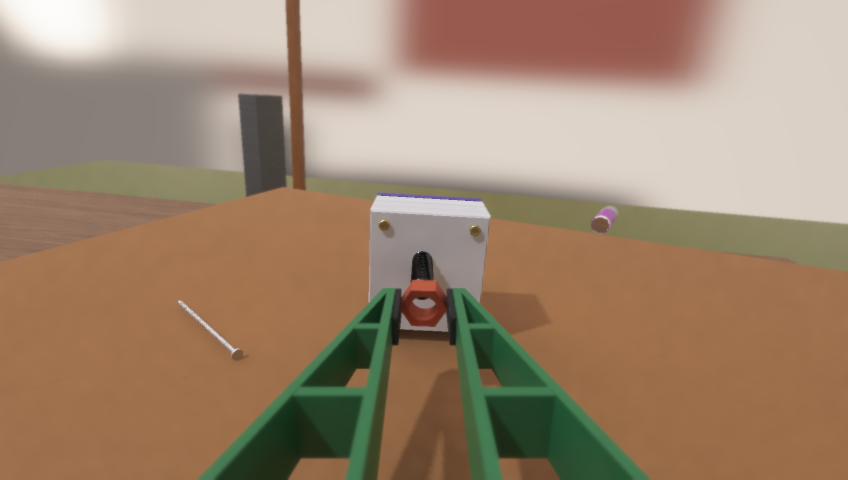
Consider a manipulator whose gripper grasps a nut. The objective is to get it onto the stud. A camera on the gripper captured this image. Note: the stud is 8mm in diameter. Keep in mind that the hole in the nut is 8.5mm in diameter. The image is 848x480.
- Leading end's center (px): [424, 297]
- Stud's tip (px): [422, 289]
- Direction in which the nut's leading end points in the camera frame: [0.07, -0.40, 0.92]
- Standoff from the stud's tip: 4 mm
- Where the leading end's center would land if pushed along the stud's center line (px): [424, 292]
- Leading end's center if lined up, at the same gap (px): [422, 294]
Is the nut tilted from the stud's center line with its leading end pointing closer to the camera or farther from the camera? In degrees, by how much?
4.6° closer
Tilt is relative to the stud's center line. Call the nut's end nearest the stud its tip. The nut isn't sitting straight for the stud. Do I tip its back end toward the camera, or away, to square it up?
Toward
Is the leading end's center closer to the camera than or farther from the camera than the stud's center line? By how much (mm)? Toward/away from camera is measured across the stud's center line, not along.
1 mm farther
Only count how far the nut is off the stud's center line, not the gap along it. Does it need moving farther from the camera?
No.
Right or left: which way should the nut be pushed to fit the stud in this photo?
It should be pushed to the left.
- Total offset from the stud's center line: 1 mm
